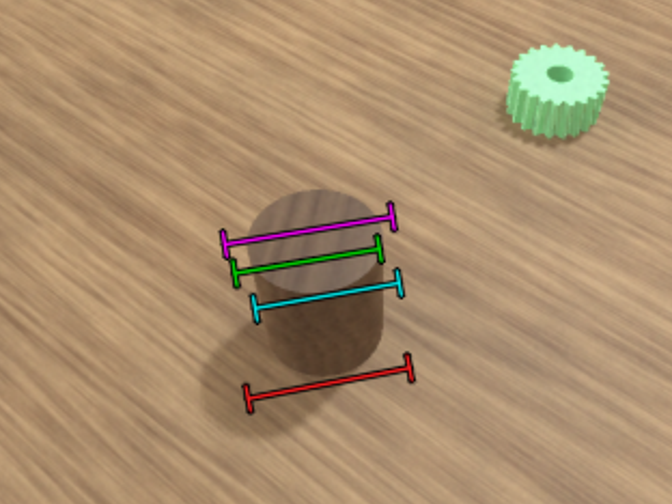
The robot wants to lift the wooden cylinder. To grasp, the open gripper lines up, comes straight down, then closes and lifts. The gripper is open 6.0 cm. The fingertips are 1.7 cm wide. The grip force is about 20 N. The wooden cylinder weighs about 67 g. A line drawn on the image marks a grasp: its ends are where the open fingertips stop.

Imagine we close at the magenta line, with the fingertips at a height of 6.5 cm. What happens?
The fingers miss it, and close on air.
